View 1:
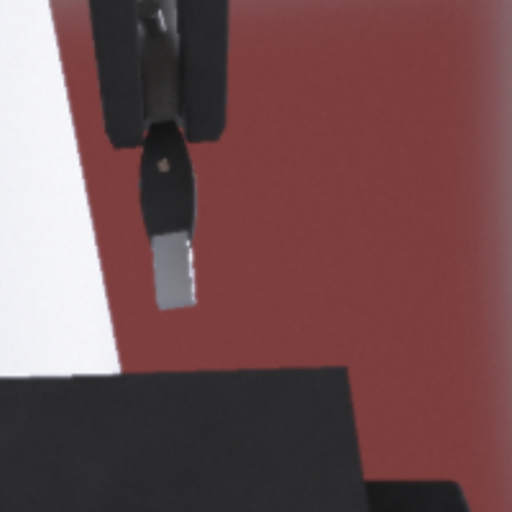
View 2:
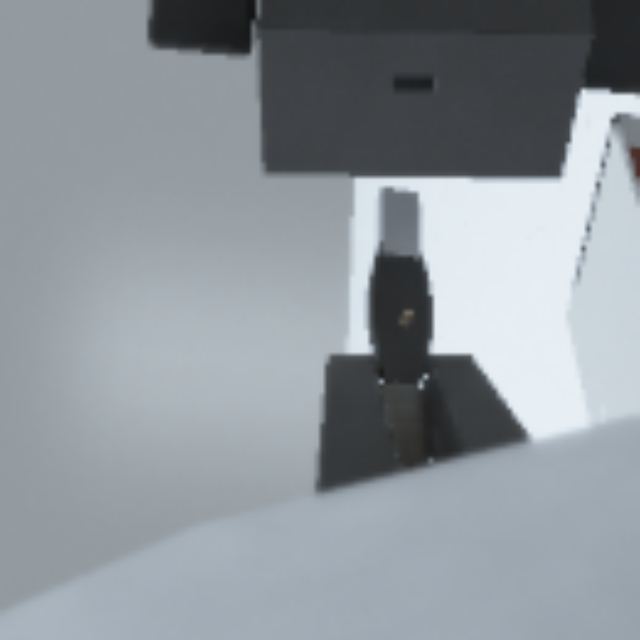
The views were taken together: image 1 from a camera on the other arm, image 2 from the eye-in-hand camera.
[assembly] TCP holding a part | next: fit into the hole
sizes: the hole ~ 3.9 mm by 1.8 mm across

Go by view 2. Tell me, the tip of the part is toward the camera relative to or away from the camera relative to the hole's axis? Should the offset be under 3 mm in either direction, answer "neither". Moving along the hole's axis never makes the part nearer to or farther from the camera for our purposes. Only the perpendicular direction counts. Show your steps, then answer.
View 2: leading end at (398, 194), hole at (413, 83)
View 1: leading end at (176, 304), hole at (169, 408)
Let g be the gap along the axis, d the offset away from view 2's camera, and s the offset to the right in view 2
s ≈ -1.5 mm
In view 2 it looks 10.3 mm out along the axis: 0.79 g + 0.61 d = 10.3
In view 1 it looks 10.2 mm out along the axis: 0.91 g - 0.4 d + 0.05 s = 10.2
Solving: g = 11.9 mm, d = 1.4 mm
Answer: neither
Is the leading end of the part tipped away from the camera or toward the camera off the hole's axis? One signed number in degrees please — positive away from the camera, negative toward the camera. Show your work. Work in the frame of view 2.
If it were straight, the part would be seen about 56° from end-on
It's seen about 53° from end-on
Its back end leans 56 - 53 = 3° toward the camera, so its leading end points away from the camera
Answer: +3
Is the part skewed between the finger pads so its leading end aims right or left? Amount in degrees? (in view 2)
Right, 2 deg
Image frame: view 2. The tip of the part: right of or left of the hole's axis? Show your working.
Leading end at (398, 194), hole at (413, 83)
Gap along the axis ≈ 11.9 mm
Pushed straight in, it lands at (398, 92)
Its miss has a component of 15.6 px left
Scale that way ≈ 10.33 px/mm
Offset = 15.6 / 10.33 = 1.5 mm
Answer: Left
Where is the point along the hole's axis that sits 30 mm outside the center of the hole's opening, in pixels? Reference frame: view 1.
(152, 149)
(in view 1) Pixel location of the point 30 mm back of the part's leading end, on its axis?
(158, 61)
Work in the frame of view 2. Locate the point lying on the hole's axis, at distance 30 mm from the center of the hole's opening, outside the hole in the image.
(415, 356)
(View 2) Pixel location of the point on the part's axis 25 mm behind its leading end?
(401, 427)
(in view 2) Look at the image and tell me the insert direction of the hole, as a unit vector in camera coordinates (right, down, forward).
[0.04, -0.84, 0.54]
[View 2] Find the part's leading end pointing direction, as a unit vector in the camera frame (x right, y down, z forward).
[0.03, -0.81, 0.59]
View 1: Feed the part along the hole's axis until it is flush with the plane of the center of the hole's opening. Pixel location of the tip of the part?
(183, 414)
